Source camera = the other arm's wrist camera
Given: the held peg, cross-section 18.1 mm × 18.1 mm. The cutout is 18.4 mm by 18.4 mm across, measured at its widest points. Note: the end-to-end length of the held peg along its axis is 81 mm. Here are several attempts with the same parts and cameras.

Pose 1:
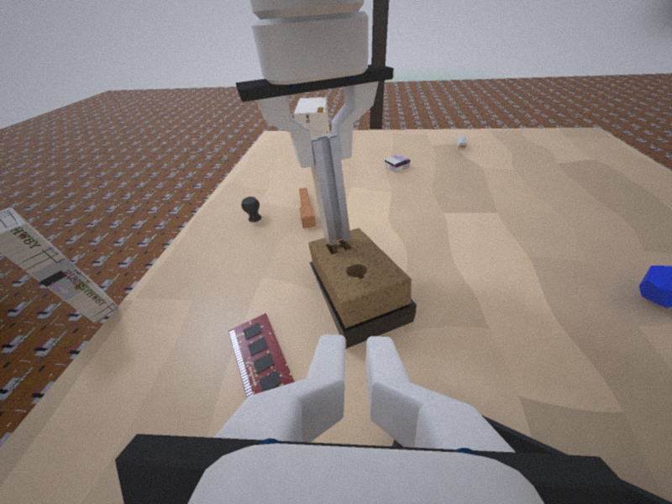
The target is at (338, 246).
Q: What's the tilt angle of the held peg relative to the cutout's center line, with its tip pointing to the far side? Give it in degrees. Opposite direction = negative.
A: 0
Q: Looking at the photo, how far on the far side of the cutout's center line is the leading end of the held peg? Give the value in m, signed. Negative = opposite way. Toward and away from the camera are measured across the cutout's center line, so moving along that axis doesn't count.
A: 0.000
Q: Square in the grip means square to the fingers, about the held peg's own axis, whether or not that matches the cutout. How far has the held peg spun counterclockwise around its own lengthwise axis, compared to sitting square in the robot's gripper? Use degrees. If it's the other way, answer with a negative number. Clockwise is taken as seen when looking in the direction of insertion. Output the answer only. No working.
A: 0
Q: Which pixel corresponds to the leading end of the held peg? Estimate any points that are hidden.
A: (337, 238)
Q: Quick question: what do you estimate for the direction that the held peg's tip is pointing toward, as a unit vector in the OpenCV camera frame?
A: [0.13, 0.84, 0.52]

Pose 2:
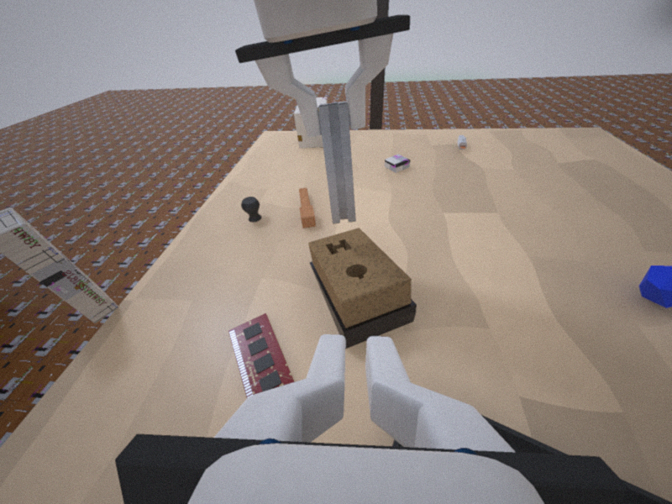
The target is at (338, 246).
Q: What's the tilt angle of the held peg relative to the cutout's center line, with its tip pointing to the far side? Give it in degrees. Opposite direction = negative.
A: 0
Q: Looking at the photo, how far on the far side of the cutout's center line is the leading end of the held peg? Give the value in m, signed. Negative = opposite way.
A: -0.003
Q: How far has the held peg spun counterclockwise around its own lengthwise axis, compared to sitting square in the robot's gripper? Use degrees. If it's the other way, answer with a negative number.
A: 0
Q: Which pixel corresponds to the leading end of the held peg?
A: (343, 218)
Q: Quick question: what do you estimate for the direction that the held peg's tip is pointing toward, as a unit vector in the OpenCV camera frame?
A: [0.09, 0.85, 0.52]

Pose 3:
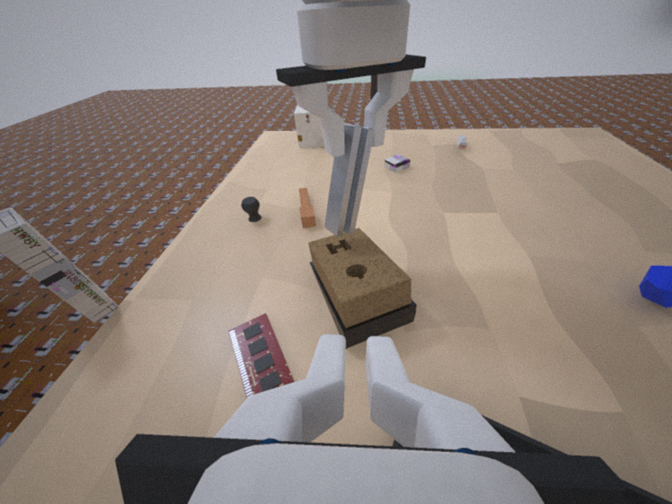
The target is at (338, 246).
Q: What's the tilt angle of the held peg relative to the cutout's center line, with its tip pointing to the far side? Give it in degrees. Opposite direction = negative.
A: -4
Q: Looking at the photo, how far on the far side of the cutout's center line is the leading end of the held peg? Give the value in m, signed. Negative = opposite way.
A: +0.001
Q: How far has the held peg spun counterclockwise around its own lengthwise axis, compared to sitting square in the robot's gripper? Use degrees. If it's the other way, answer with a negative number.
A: +10
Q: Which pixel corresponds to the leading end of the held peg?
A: (339, 231)
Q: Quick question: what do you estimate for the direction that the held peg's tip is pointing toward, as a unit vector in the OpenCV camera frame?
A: [-0.16, 0.88, 0.44]

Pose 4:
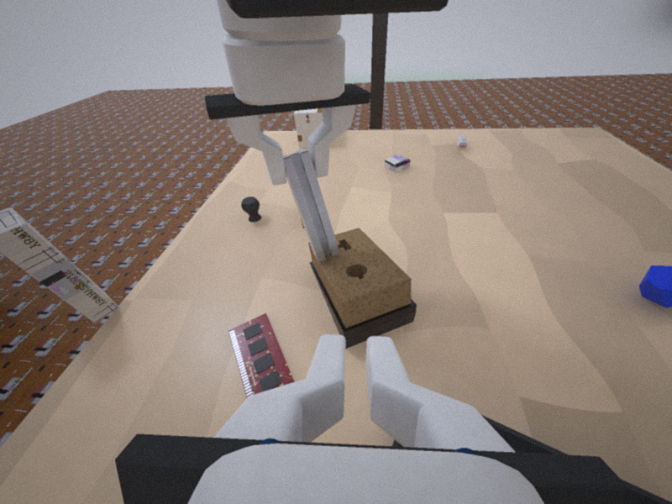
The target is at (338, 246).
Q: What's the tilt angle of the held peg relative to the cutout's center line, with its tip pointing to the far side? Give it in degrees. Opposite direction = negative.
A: -4
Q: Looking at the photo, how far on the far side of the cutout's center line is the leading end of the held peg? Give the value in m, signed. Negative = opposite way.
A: -0.012
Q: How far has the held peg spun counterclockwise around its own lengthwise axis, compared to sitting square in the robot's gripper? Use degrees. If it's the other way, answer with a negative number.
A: -3
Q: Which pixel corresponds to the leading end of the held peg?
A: (326, 254)
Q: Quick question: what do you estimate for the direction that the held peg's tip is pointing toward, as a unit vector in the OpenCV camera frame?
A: [0.26, 0.85, 0.46]

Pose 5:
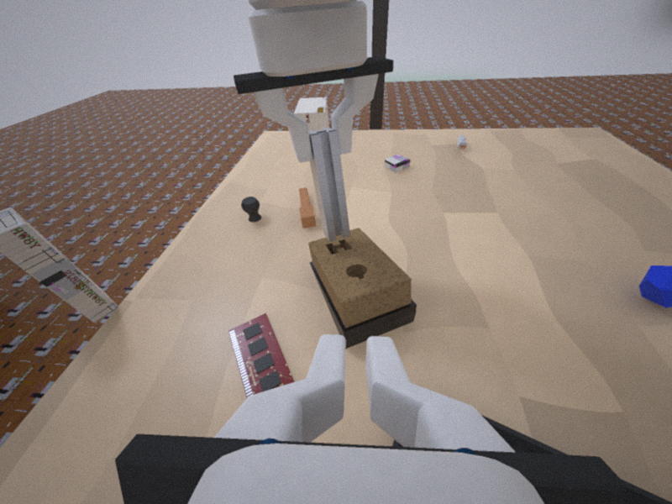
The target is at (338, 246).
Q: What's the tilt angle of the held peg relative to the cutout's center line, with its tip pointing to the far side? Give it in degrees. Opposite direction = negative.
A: 0
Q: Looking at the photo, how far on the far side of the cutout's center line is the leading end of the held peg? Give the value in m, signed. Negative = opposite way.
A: 0.000
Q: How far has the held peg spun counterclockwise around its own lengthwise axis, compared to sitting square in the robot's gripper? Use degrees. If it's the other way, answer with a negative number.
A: +2
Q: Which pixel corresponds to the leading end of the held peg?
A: (336, 234)
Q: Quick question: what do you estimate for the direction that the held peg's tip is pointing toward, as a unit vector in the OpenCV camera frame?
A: [0.13, 0.84, 0.52]

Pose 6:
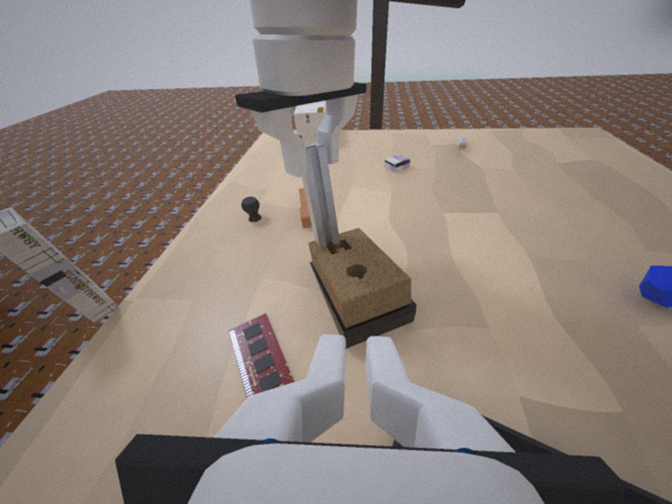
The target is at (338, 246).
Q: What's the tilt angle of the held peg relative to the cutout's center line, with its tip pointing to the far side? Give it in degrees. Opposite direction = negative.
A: 0
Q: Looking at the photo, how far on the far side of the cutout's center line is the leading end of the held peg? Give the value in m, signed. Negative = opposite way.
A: +0.009
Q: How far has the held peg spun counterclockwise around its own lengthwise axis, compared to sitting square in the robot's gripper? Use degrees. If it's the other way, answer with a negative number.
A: -28
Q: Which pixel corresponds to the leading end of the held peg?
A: (327, 241)
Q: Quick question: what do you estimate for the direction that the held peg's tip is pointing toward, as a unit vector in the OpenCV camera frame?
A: [0.13, 0.84, 0.52]

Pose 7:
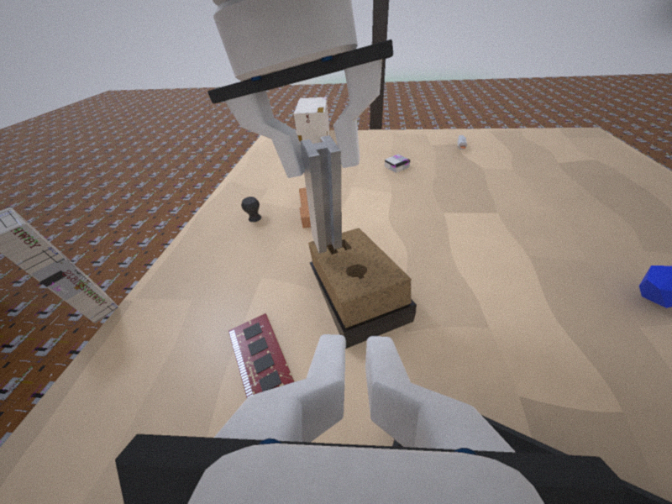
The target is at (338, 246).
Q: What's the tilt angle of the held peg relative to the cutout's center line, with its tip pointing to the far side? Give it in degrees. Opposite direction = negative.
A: +18
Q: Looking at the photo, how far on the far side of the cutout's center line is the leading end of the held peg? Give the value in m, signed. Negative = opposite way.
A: -0.014
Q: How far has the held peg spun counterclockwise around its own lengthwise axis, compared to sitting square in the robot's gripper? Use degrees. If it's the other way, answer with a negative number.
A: +24
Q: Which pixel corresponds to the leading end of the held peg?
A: (326, 242)
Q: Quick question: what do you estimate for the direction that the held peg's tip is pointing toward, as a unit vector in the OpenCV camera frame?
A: [0.01, 0.65, 0.76]

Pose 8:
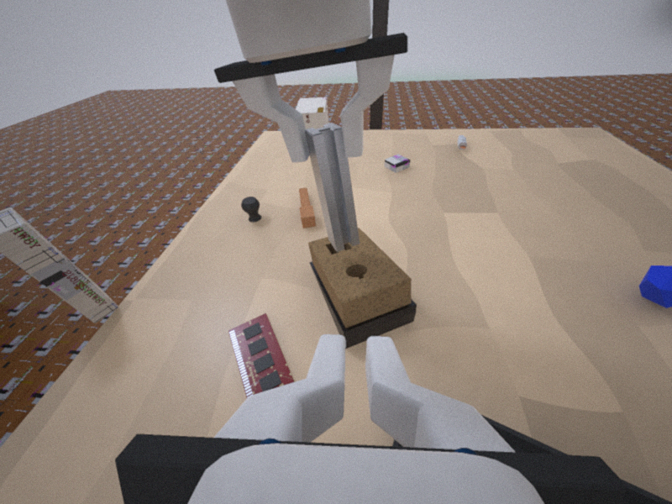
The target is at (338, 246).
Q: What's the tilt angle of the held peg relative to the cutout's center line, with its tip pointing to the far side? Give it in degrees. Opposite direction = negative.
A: +5
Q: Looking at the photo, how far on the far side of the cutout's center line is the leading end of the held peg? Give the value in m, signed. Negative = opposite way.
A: -0.023
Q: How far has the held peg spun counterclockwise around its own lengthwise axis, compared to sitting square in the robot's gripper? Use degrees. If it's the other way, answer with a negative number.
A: +29
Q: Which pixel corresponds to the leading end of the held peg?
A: (344, 242)
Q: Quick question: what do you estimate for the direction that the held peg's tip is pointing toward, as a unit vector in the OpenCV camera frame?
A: [0.16, 0.79, 0.59]
